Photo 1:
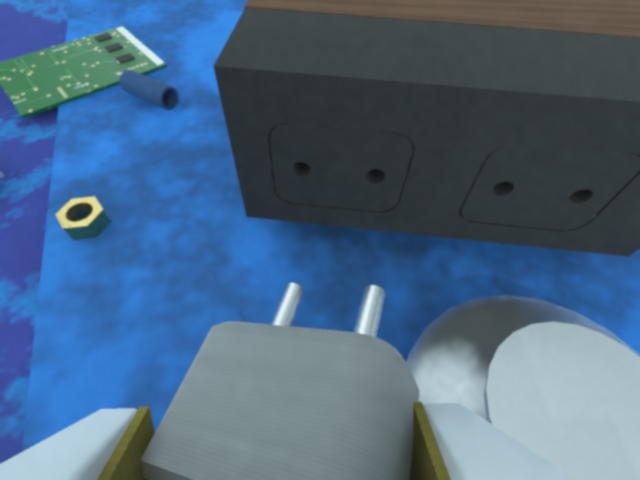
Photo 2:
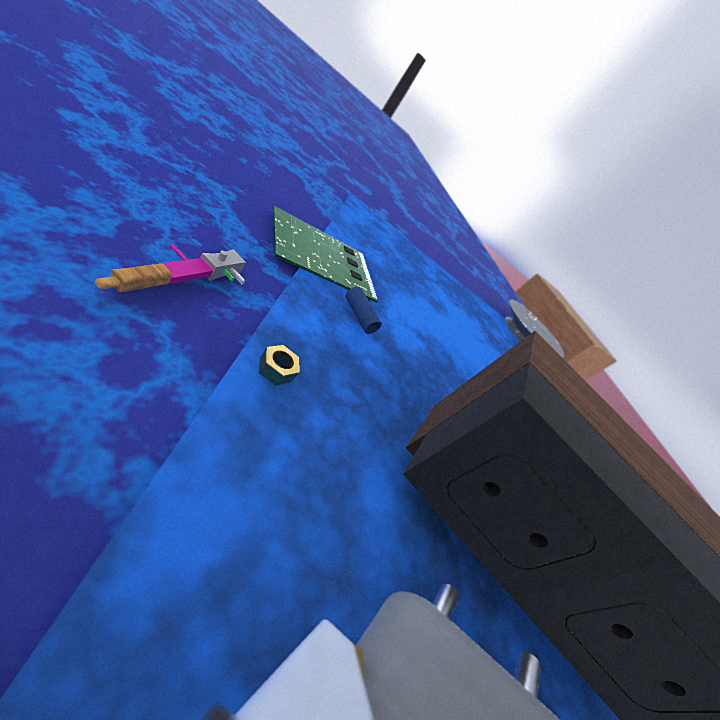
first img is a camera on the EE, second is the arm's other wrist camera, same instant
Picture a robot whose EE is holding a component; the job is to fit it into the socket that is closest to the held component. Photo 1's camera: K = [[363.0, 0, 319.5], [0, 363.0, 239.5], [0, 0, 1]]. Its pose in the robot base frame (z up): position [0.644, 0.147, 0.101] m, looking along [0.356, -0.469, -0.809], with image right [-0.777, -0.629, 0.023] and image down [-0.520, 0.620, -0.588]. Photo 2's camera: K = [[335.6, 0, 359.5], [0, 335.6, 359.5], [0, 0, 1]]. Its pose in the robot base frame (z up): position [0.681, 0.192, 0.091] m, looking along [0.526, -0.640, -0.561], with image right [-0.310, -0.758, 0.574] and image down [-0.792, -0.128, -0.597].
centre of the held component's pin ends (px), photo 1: (333, 288)
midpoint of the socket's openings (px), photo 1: (338, 172)
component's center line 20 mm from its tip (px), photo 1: (305, 376)
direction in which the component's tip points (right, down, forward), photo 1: [0.29, -0.73, 0.61]
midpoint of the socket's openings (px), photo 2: (514, 514)
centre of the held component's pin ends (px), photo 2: (487, 623)
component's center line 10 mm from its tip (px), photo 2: (476, 663)
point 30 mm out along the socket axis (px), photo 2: (501, 610)
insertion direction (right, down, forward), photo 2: [0.47, -0.32, 0.82]
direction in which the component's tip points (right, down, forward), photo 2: [0.55, -0.14, 0.82]
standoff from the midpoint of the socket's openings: 30.3 mm
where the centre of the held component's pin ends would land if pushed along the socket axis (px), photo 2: (504, 526)
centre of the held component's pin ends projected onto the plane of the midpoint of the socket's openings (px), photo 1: (344, 188)
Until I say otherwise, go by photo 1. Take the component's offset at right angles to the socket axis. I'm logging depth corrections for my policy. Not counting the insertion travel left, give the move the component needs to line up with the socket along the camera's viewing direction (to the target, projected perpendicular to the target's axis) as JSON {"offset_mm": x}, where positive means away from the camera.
{"offset_mm": -5.5}
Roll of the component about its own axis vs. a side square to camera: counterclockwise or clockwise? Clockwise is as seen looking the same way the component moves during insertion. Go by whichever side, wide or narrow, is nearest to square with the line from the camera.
counterclockwise
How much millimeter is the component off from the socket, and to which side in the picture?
2.0 mm to the right
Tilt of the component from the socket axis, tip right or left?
right
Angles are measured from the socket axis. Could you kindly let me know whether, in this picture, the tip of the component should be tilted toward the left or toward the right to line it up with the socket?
The tip should be tilted toward the left.
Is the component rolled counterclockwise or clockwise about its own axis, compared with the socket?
counterclockwise
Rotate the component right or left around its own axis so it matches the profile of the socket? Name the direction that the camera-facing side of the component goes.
right
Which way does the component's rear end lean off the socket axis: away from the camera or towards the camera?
towards
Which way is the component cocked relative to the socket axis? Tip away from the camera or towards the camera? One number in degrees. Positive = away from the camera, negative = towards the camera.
3
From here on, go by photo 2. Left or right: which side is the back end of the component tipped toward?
Left
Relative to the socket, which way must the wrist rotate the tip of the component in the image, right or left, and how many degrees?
Left, 5 degrees
